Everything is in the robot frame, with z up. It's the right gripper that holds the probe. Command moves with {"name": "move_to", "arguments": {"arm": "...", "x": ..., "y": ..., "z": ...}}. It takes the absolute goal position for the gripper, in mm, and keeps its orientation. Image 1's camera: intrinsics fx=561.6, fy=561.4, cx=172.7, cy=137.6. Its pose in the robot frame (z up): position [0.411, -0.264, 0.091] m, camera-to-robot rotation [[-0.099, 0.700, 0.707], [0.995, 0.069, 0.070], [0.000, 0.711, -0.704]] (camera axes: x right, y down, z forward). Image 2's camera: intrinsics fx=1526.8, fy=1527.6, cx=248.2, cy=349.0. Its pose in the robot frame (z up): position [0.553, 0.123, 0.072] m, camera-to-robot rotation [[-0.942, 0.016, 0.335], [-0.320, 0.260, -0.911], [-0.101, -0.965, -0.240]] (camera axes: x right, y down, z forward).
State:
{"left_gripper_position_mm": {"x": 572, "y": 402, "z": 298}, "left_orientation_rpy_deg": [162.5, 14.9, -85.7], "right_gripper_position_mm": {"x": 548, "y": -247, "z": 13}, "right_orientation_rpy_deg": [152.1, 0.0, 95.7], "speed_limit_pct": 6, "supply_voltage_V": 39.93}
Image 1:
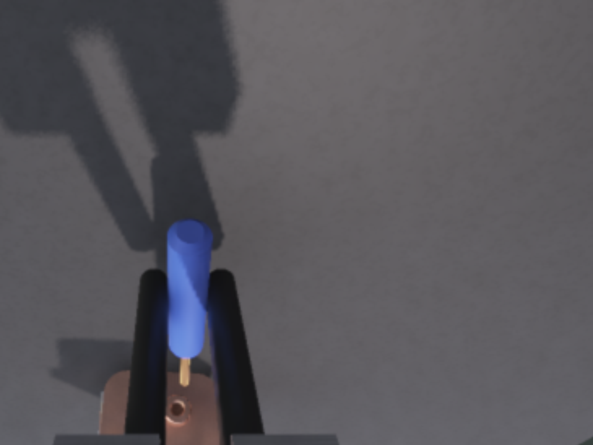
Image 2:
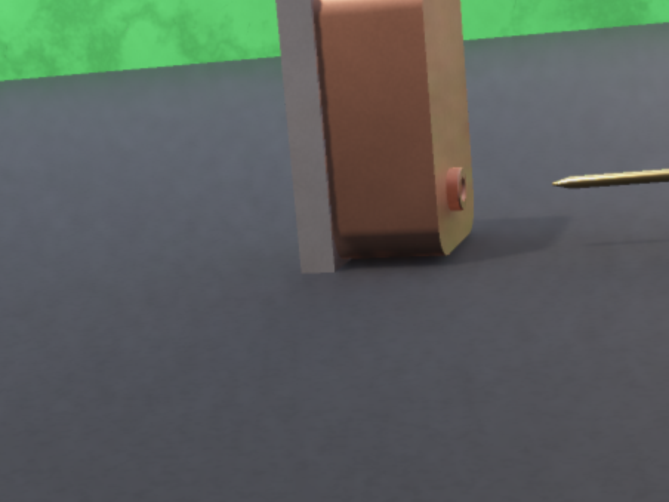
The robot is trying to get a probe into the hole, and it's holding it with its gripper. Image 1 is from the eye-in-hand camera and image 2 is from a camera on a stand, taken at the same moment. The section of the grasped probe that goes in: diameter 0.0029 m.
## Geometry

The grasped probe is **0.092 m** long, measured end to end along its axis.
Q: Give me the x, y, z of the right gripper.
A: {"x": 548, "y": -247, "z": 13}
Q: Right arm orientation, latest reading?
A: [152.1, 0.0, 95.7]
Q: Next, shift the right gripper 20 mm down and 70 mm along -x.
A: {"name": "move_to", "arguments": {"arm": "right", "x": 478, "y": -247, "z": -7}}
